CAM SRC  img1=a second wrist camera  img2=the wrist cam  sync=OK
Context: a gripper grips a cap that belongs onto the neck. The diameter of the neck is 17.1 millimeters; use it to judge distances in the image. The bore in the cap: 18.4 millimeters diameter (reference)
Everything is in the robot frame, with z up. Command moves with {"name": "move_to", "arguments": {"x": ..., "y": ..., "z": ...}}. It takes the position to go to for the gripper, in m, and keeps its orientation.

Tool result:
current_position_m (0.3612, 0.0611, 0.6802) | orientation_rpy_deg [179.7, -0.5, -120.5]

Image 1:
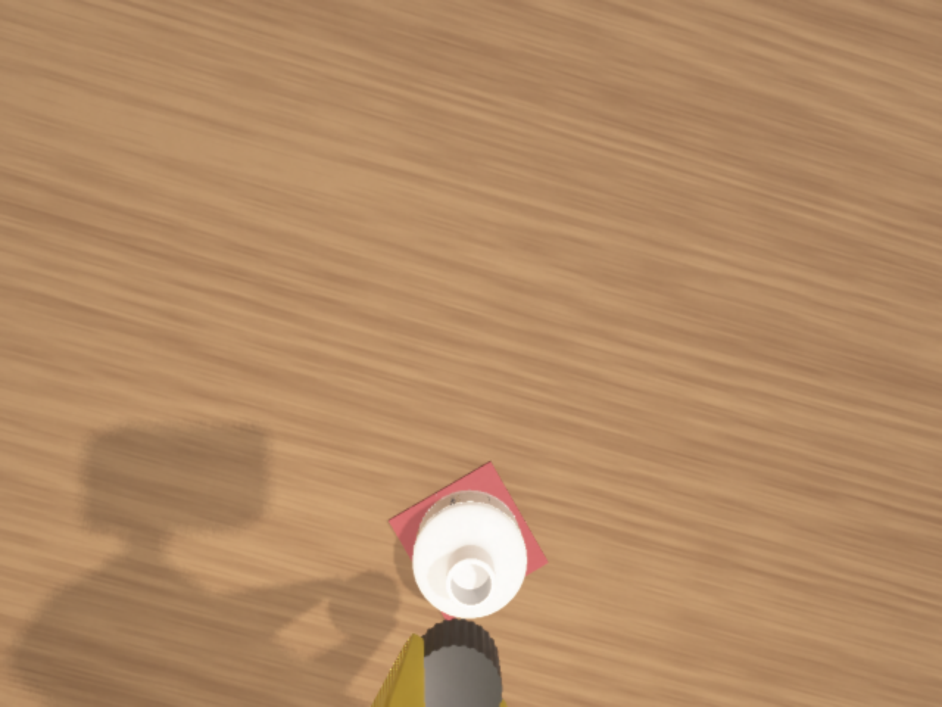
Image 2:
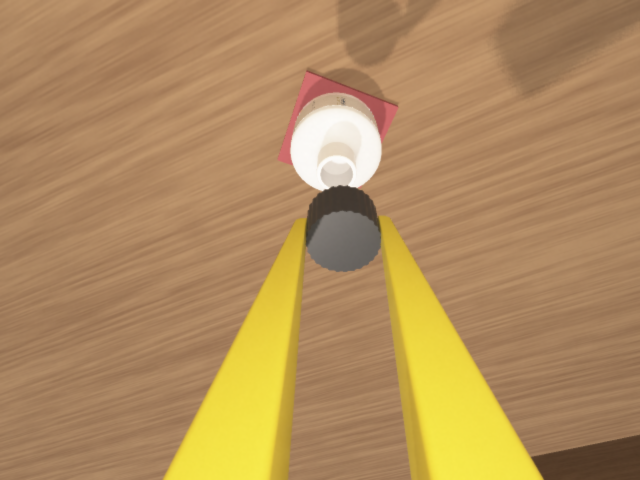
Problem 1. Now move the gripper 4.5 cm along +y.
{"name": "move_to", "arguments": {"x": 0.3612, "y": 0.1061, "z": 0.6802}}
